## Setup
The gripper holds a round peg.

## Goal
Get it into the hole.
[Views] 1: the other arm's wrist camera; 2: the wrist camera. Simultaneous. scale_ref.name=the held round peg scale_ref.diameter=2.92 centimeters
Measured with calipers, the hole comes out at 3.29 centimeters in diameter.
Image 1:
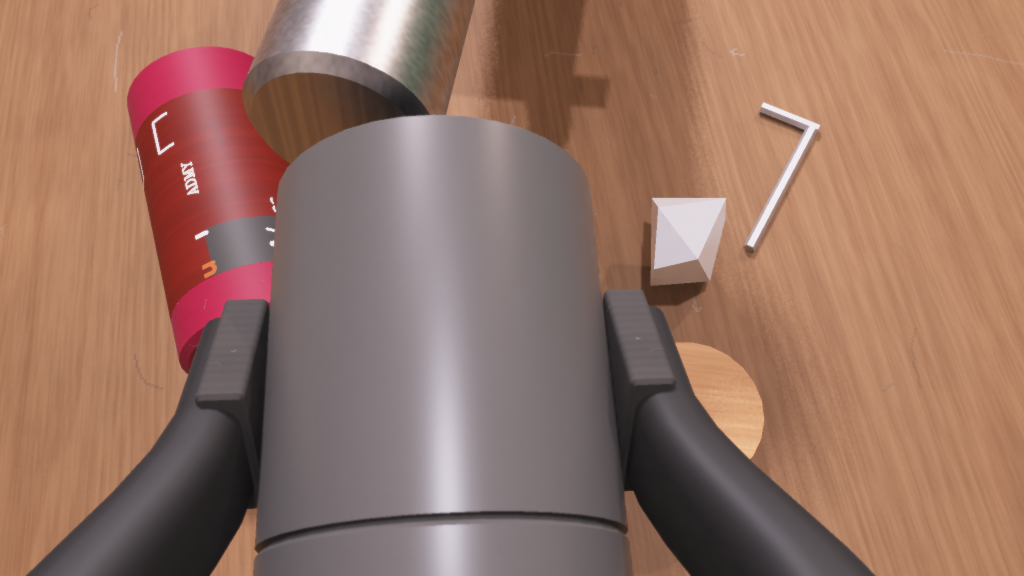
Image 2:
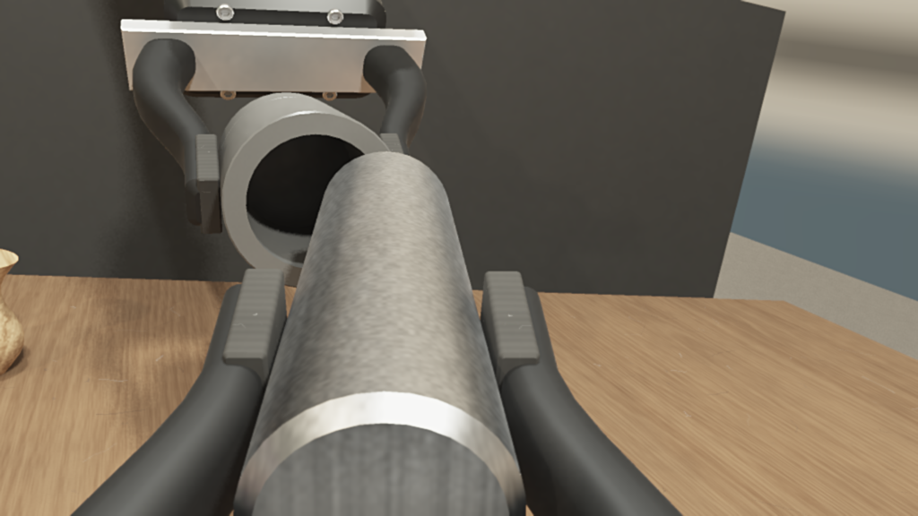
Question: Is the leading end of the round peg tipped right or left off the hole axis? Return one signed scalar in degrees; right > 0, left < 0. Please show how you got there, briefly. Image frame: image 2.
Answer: Leading end at [386, 212]
50 mm back along its center line: [385, 297]
If it were straight, that would be at [449, 272]
The difference has a component of 63.3 px left
At about 5.72 px/mm, that's 63.3 / 5.72 = 11.1 mm
Its tail end leans asin(11.1 / 50) = 13° that way, so its leading end points right
Answer: +13
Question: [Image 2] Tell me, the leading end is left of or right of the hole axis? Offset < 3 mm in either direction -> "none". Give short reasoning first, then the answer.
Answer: Leading end at [386, 212], hole at [317, 203]
Gap along the axis ≈ 12.2 mm
Pushed straight in, it lands at [375, 201]
Its miss has a component of 58.3 px right
Scale that way ≈ 4.11 px/mm
Offset = 58.3 / 4.11 = 14.2 mm
Answer: right
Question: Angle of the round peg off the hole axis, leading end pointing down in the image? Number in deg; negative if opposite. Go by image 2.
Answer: -4
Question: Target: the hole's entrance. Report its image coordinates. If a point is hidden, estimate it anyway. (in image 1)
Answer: [436, 205]
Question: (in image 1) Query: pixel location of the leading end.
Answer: [337, 134]
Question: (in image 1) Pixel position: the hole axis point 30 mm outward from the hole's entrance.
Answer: [432, 38]
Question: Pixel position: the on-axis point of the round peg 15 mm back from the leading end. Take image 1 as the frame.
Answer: [362, 60]
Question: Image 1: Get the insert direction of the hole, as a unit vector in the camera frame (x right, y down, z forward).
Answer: [0.06, 0.91, -0.41]
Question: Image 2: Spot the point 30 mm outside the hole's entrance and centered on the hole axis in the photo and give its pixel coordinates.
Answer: [336, 232]
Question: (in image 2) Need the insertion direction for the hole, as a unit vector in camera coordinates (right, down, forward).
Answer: [-0.30, -0.26, 0.92]
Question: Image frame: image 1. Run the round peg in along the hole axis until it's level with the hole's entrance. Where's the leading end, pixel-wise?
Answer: [335, 207]
